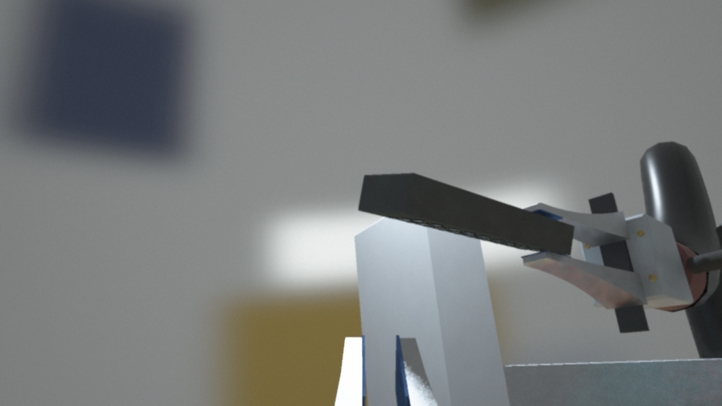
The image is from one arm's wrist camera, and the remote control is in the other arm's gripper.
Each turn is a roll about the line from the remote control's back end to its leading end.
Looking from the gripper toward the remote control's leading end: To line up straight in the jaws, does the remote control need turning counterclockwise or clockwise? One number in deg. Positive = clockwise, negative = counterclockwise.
20
